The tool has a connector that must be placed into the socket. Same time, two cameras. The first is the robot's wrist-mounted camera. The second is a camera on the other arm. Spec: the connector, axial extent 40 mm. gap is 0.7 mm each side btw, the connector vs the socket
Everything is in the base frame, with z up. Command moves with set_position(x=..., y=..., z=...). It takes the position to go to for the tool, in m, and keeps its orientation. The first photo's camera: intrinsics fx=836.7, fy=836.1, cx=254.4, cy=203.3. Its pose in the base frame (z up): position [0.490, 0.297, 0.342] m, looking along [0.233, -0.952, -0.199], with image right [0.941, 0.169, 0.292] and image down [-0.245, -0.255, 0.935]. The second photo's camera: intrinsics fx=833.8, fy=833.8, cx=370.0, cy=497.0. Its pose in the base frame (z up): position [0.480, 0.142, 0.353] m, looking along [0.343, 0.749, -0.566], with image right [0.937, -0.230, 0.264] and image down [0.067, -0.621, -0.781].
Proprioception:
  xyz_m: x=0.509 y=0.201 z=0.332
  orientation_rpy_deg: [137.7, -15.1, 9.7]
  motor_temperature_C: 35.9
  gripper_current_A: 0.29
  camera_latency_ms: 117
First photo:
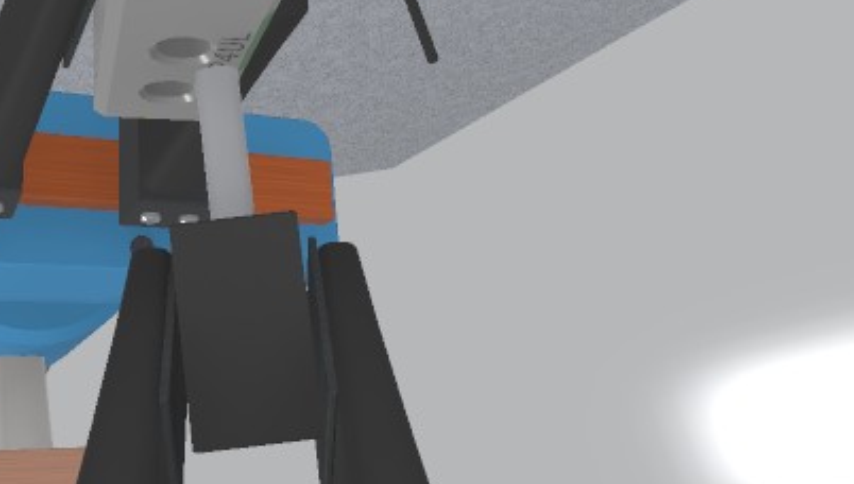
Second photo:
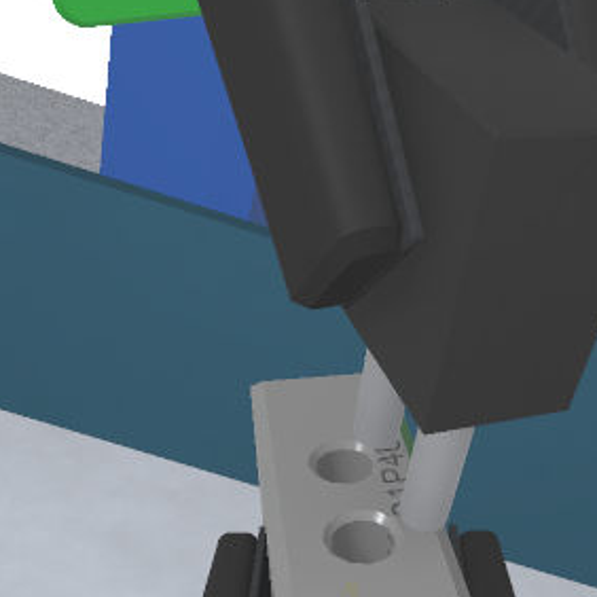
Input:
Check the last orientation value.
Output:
[137.7, -15.1, 9.7]
